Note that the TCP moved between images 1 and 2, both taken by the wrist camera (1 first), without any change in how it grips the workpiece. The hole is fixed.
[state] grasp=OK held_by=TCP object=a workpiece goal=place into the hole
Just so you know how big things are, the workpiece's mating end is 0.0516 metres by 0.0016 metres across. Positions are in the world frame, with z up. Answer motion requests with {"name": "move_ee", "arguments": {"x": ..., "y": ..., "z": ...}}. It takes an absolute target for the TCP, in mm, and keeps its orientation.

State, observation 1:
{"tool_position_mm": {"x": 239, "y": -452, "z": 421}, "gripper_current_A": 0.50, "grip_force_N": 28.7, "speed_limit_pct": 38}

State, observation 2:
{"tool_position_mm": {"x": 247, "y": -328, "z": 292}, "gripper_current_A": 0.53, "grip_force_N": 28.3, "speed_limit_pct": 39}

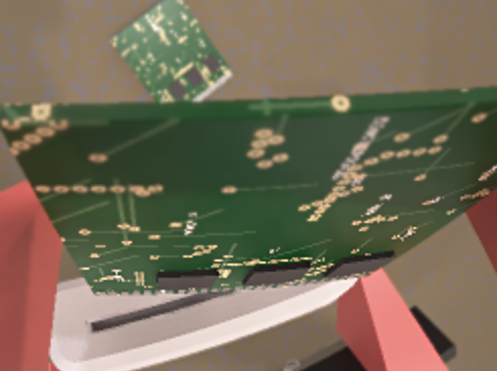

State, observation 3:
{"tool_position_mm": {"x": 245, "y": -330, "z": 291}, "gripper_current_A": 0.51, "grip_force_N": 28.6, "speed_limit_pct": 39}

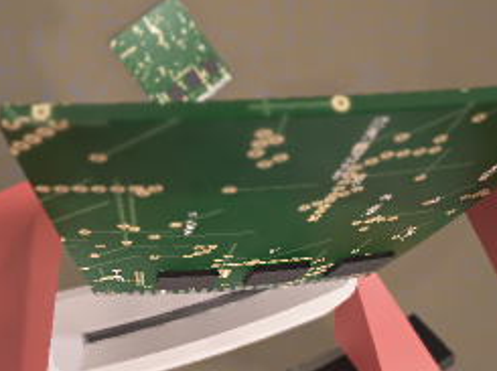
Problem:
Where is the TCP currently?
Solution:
{"x": 245, "y": -330, "z": 291}

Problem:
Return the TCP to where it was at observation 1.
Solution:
{"name": "move_ee", "arguments": {"x": 239, "y": -452, "z": 421}}

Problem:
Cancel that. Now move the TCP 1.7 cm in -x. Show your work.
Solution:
Now at {"x": 245, "y": -330, "z": 291}
Move by {"x": -17, "y": 0, "z": 0}
x: 245 - 17 = 228
y: -330 + 0 = -330
z: 291 + 0 = 291
Final answer: {"name": "move_ee", "arguments": {"x": 228, "y": -330, "z": 291}}
